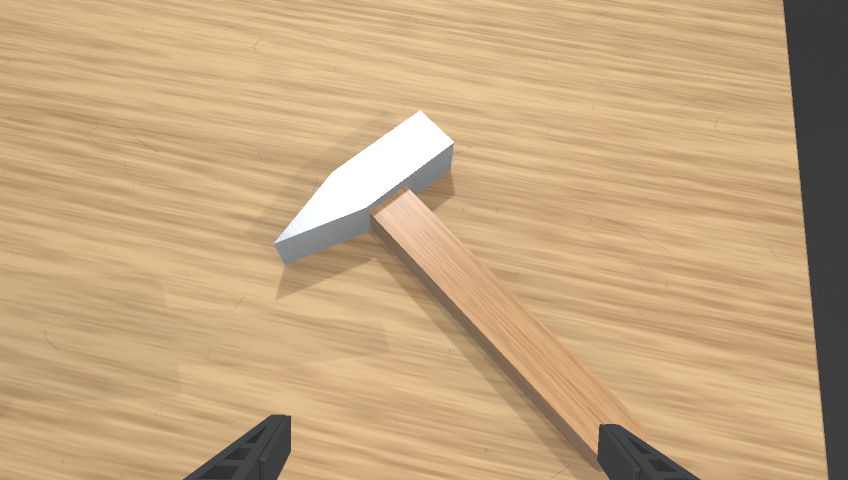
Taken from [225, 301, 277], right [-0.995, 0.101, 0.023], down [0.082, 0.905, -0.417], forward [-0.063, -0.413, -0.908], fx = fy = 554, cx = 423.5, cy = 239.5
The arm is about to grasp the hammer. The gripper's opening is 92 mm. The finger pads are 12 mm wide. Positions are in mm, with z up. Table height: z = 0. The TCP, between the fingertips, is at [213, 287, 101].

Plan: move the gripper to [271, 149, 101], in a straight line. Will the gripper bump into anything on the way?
No
